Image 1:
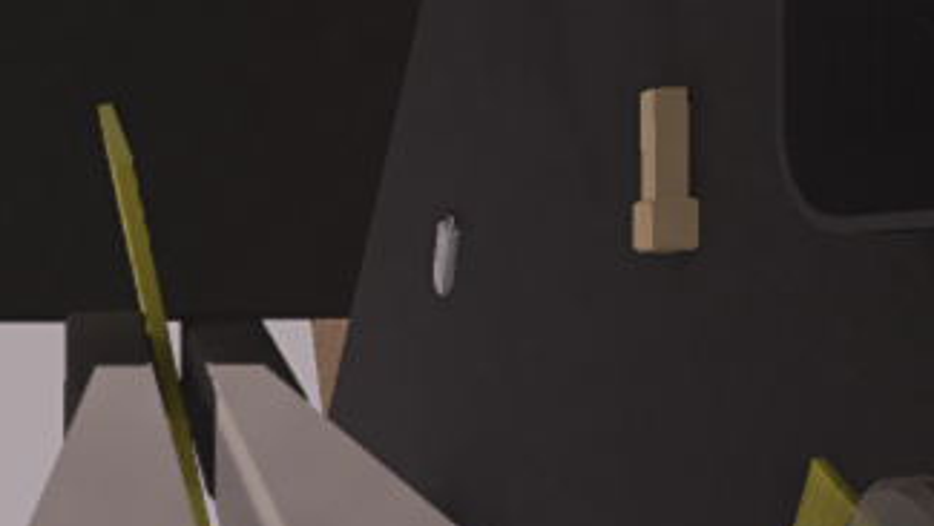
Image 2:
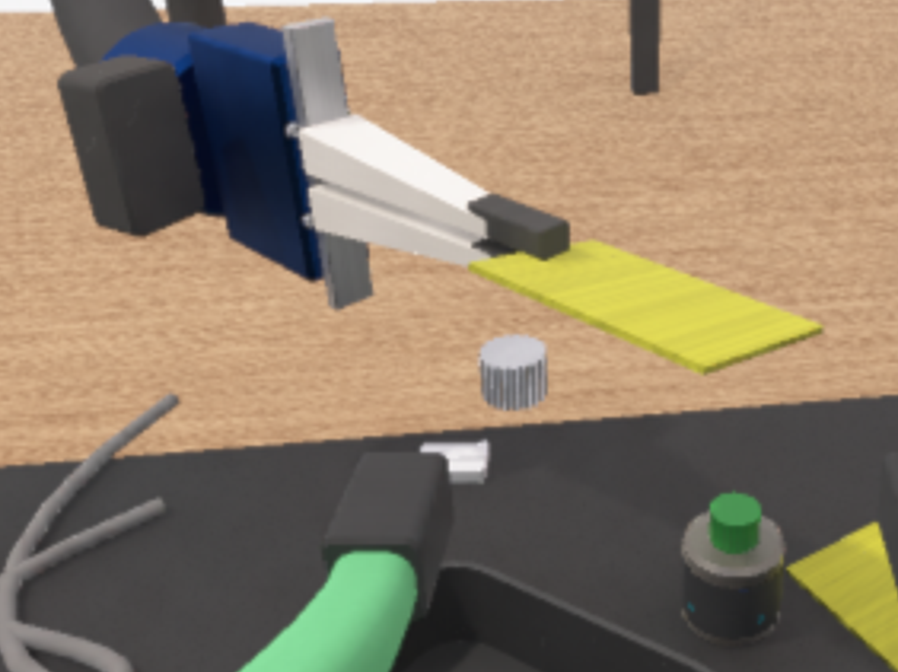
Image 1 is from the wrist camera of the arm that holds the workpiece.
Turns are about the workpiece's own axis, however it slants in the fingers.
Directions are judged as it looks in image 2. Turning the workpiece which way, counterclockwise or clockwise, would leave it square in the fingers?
Counterclockwise
